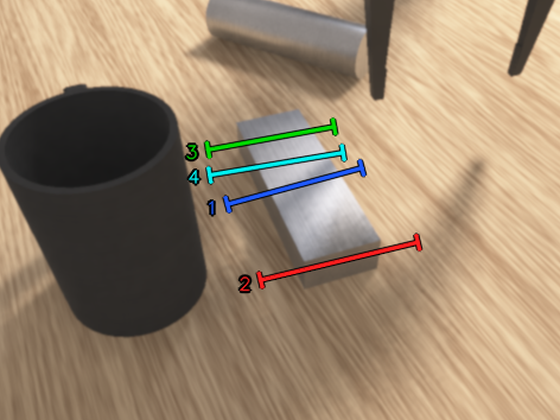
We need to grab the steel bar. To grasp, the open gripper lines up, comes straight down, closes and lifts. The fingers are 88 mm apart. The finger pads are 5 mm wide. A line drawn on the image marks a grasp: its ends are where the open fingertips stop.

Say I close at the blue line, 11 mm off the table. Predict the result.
It's held firmly, and lifts cleanly.
